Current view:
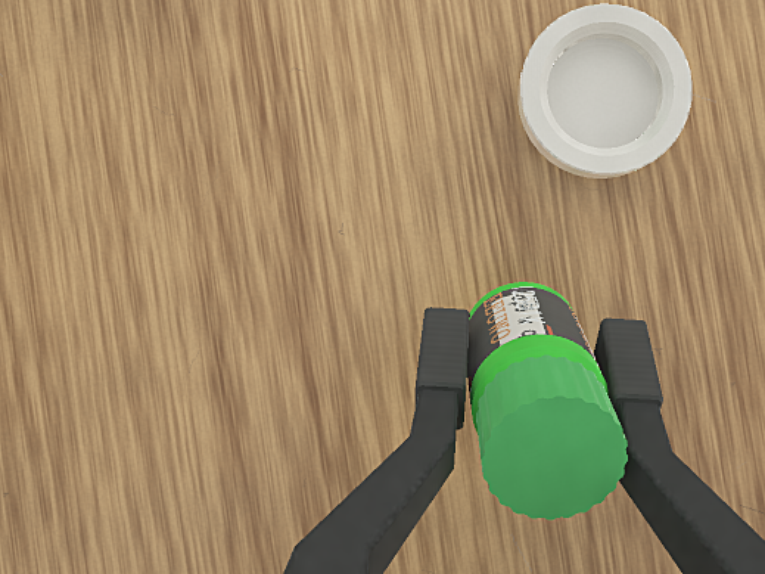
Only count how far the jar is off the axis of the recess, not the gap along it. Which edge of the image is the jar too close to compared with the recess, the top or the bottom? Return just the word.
bottom

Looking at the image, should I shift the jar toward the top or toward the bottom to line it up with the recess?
Shift it toward the top of the image.

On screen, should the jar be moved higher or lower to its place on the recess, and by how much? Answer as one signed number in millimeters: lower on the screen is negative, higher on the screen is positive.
+53.6 mm

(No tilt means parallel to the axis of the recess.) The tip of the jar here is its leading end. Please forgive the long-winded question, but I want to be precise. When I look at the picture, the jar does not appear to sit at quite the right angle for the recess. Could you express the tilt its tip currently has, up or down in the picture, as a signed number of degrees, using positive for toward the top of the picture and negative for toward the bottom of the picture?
+21°

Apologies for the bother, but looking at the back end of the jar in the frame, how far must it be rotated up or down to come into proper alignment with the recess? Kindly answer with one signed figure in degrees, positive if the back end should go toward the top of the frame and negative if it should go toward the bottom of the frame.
+21°

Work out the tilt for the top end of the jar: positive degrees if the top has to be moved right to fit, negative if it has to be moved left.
-3°

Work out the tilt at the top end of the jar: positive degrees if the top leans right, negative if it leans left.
+3°

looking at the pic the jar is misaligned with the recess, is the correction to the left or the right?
to the right

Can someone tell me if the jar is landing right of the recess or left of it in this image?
It's landing left of it.

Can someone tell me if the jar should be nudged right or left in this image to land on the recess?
It should be nudged right.
